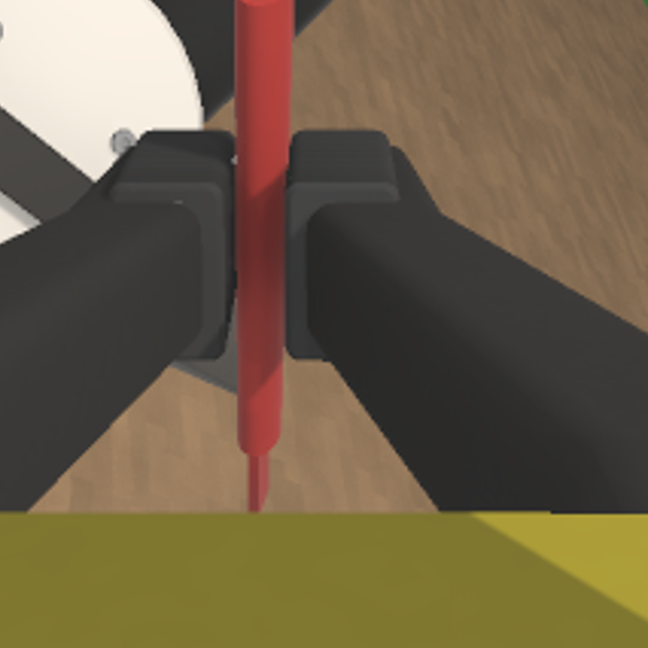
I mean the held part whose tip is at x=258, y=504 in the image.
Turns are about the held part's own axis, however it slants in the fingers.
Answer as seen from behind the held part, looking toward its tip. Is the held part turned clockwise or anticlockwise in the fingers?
Clockwise
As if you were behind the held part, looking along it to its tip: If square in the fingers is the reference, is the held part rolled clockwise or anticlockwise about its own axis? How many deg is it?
Clockwise, 16°
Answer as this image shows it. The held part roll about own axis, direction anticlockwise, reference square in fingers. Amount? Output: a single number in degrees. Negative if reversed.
-16
